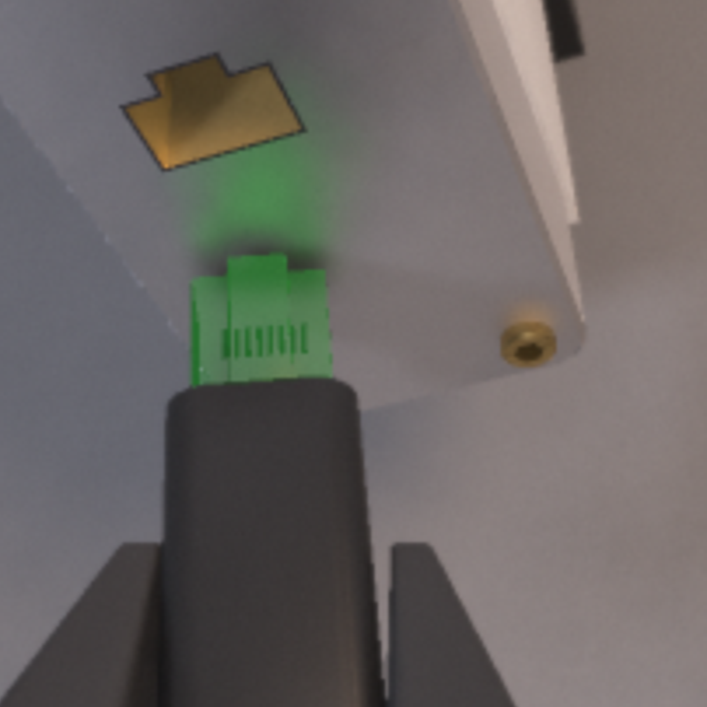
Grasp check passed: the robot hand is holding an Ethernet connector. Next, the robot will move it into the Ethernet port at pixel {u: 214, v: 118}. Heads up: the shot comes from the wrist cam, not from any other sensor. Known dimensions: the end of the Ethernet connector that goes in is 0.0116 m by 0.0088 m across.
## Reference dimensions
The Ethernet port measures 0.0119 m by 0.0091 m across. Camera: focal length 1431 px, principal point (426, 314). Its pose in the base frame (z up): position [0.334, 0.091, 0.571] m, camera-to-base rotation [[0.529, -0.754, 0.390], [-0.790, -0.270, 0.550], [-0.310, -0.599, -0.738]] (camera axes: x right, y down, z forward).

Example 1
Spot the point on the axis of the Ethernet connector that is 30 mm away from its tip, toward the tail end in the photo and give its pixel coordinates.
(270, 585)
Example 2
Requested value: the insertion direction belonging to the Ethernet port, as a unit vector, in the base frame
[0.80, 0.60, 0.00]
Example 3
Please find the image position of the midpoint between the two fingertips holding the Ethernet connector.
(280, 578)
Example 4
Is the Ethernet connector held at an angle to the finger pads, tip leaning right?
no
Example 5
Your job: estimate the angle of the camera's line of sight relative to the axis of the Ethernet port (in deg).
42 degrees
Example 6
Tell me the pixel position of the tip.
(261, 297)
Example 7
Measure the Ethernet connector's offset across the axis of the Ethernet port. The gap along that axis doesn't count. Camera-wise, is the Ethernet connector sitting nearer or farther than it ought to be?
farther
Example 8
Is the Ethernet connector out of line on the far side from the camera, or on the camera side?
On the far side from the camera, 20 mm.
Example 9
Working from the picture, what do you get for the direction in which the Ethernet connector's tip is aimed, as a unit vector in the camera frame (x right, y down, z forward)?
[-0.10, -0.73, 0.68]
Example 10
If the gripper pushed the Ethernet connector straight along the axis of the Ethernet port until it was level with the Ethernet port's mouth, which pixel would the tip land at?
(261, 284)
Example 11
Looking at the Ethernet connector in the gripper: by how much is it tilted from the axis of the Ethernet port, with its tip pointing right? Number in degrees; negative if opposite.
-2
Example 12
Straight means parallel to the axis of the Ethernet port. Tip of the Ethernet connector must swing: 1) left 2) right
2
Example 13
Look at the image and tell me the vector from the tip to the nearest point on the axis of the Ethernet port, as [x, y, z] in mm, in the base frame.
[2.6, -3.5, 19.6]
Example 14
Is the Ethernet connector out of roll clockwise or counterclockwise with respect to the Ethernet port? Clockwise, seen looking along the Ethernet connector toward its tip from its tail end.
clockwise
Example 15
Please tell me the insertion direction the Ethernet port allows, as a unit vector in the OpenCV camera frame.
[-0.05, -0.76, 0.64]
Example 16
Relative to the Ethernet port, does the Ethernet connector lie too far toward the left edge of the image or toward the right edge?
It lies too far toward the right edge.
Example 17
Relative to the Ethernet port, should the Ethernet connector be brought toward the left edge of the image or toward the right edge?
It should be brought toward the left edge.
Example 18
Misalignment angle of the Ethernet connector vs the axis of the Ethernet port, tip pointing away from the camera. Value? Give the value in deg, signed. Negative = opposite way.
3
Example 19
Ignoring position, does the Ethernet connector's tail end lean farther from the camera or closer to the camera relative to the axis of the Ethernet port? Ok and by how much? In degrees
closer, 3 degrees
